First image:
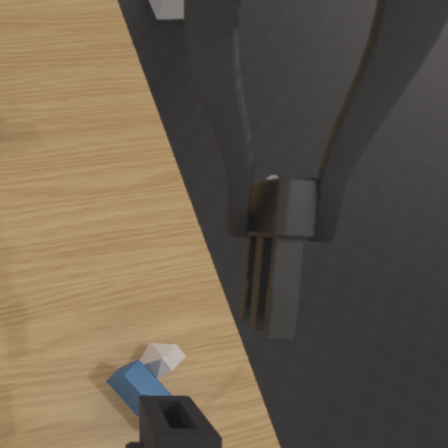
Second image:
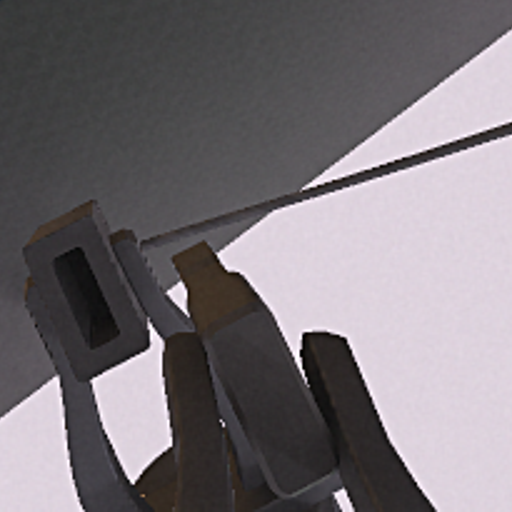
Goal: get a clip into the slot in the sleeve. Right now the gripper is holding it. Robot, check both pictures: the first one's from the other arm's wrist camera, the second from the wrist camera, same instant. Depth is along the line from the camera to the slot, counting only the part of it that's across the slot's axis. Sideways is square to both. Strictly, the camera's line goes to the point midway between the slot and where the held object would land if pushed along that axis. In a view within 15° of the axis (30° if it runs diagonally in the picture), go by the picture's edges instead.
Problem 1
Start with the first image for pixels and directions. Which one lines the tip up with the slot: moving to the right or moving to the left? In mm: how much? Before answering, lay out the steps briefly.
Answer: Tip at (264, 328), slot at (175, 413)
Gap along the axis ≈ 28.4 mm
Pushed straight in, it lands at (264, 421)
Its miss has a component of 90.5 px to the right
Scale that way ≈ 3.49 px/mm
Offset = 90.5 / 3.49 = 25.9 mm
Final answer: 25.9 mm left
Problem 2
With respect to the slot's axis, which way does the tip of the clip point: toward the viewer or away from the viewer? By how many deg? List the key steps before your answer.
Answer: If it were straight, the clip would be seen about 80° from end-on
It's seen about 75° from end-on
Its rear end leans 80 - 75 = 5° toward the viewer, so its tip points away from the viewer
Final answer: 5 deg away
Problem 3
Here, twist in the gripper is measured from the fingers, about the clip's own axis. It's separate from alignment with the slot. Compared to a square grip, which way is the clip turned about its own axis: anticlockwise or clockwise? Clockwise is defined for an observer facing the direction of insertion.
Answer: anticlockwise
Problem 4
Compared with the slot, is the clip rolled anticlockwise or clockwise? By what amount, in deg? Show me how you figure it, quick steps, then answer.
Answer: Across its tip, its midline runs from (251, 327) to (277, 329)
Matched to the slot, that would run from (252, 327) to (277, 328)
So it's rolled about 1° clockwise
Final answer: 1 deg clockwise
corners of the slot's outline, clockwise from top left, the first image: (155, 400), (179, 400), (198, 429), (170, 428)
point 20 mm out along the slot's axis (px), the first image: (175, 350)
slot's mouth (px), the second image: (85, 297)
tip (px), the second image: (209, 293)
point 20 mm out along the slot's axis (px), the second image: (80, 320)
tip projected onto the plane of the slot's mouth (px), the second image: (195, 265)
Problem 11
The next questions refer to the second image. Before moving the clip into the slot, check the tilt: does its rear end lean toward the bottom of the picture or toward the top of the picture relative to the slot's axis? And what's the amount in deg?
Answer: 5 deg down
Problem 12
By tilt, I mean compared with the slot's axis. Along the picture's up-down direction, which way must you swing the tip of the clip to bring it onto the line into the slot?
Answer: Downward
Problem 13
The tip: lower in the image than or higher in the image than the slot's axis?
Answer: higher
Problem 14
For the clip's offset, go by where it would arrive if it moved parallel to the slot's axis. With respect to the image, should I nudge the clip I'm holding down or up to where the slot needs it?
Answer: down
